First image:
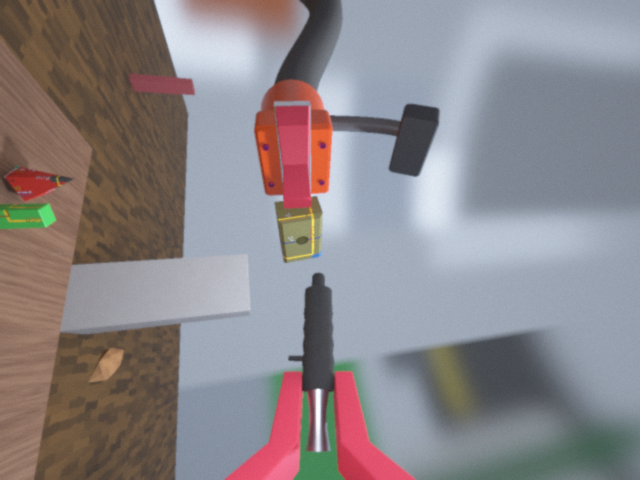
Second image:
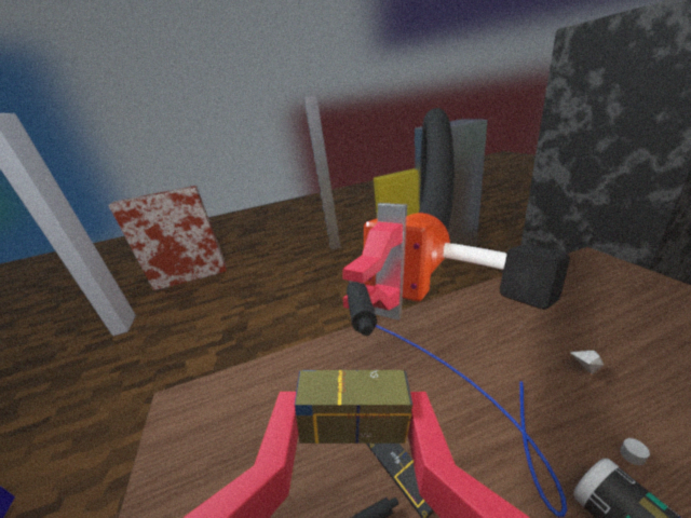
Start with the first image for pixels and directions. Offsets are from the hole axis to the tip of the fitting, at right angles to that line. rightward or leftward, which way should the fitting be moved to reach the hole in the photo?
leftward

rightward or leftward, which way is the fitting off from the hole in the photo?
rightward

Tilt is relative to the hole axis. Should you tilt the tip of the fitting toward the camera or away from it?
away

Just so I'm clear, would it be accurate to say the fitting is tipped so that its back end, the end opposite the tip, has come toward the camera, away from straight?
No

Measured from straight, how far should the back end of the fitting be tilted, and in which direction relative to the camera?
2°, toward the camera

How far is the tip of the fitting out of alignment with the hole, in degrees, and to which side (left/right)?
14 degrees, right

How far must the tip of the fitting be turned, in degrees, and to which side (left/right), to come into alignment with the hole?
14 degrees, left

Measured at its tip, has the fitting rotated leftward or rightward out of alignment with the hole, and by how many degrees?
Rightward, 14°

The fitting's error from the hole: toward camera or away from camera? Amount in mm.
Toward camera, 6 mm.

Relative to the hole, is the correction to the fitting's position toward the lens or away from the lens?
Away from the lens
